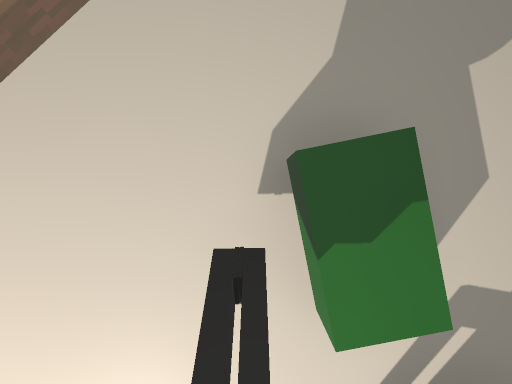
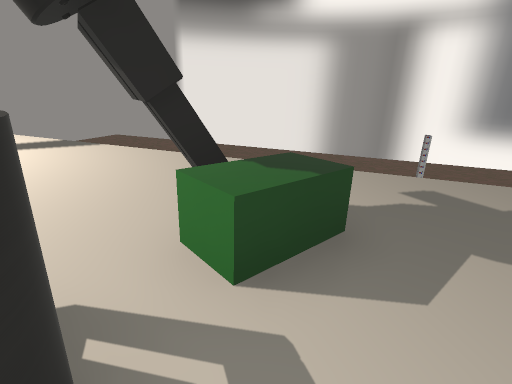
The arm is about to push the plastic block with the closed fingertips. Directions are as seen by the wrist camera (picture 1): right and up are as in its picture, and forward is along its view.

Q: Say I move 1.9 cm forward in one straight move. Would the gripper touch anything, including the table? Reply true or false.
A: false
